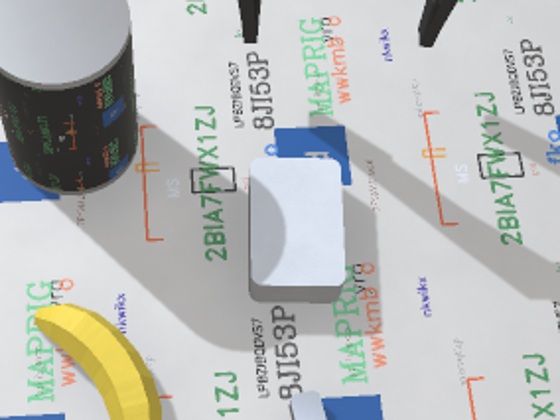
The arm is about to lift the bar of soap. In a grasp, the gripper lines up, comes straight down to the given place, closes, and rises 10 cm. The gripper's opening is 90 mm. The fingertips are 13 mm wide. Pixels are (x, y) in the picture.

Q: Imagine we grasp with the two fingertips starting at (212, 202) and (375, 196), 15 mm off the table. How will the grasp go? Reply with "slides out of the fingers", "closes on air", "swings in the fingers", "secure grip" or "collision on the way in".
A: secure grip
